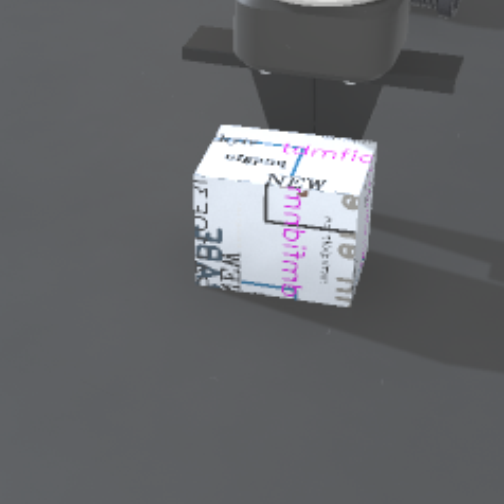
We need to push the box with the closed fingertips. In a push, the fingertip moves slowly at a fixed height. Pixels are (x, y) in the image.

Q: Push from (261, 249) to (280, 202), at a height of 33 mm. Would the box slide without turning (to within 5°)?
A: Yes.

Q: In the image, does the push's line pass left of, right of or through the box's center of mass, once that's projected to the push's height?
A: Through it

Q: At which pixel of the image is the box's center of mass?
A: (285, 214)

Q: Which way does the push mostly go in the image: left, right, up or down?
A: up
